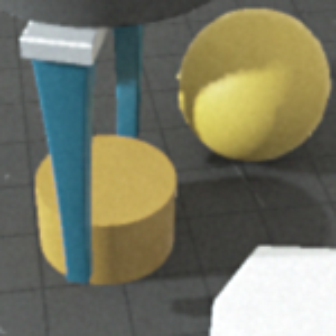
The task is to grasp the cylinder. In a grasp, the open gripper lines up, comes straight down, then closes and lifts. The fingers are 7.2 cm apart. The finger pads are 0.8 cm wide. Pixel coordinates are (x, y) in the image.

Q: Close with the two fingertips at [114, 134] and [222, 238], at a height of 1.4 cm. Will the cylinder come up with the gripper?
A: No.
